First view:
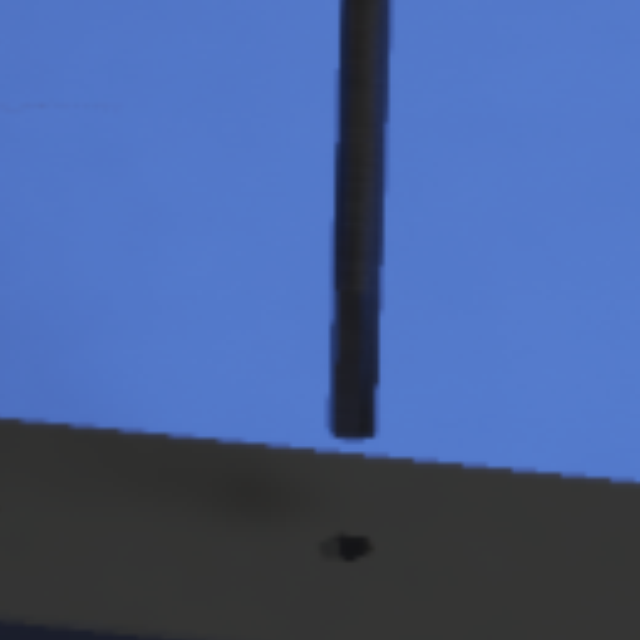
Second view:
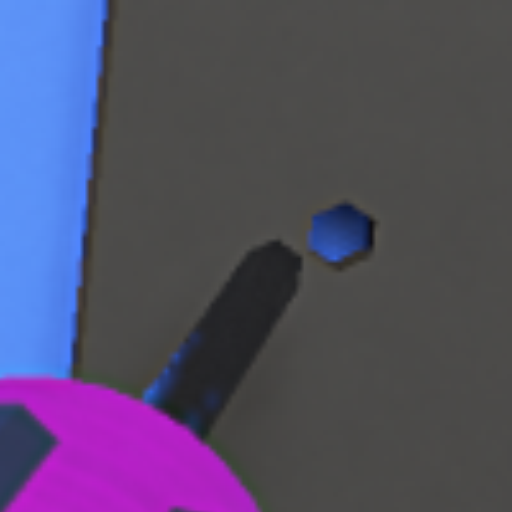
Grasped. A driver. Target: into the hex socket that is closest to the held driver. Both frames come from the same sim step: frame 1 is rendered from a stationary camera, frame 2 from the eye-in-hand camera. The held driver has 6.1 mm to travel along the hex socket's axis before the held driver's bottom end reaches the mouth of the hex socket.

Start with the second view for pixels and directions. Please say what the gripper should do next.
Tilt the driver's back end 14° to the right, pivoting on its leading end. Move the driver 4 mm to the right. Then guide it straight in.
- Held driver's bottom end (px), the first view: (351, 436)
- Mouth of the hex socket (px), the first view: (345, 547)
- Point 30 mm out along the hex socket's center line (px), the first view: (333, 131)
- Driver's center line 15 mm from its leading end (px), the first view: (359, 212)
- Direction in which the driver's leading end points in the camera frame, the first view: [-0.01, 0.96, 0.27]
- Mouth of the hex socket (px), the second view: (342, 236)
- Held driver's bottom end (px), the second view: (274, 268)
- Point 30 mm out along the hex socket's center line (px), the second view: (420, 383)
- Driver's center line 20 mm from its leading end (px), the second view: (212, 361)
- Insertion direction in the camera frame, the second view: [0.01, -0.34, 0.94]
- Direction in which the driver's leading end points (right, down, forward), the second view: [0.26, -0.32, 0.91]
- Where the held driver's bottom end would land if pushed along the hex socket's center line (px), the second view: (263, 242)
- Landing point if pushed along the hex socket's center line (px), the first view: (353, 518)
